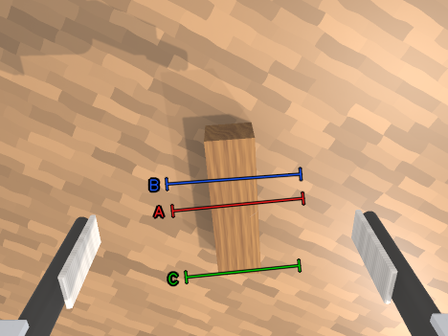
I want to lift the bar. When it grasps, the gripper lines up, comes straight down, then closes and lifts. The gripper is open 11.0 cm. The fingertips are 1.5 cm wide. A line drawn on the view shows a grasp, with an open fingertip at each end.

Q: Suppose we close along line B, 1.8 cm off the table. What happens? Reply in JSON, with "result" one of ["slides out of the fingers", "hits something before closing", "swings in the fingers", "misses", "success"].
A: {"result": "success"}
